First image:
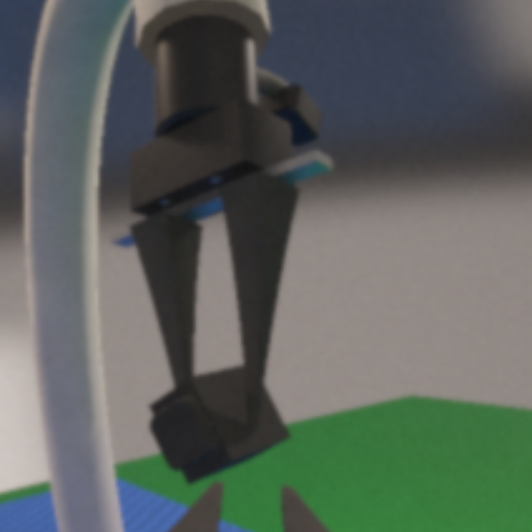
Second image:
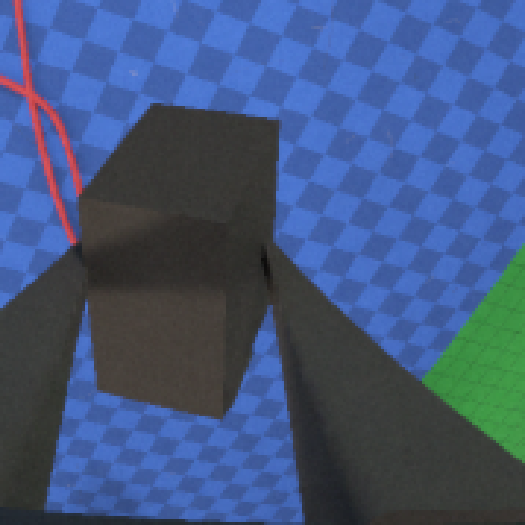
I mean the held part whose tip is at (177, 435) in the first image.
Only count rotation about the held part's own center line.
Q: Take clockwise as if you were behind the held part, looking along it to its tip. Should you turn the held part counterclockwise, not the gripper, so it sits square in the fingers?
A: Yes

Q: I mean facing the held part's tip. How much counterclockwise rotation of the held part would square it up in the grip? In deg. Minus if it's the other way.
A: -17.5
